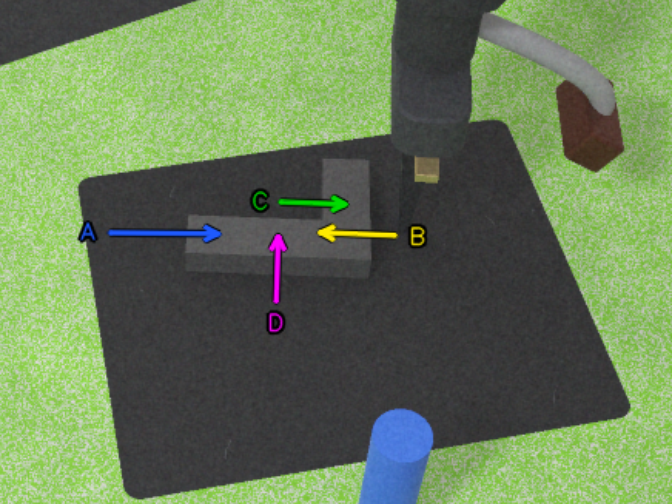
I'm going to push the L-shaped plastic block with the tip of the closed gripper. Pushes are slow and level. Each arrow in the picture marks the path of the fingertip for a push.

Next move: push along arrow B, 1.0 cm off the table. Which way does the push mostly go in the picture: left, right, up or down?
left

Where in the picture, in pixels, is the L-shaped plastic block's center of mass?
(299, 231)

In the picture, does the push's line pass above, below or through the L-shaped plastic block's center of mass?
Through it

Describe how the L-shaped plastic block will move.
It slides along with almost no turn.
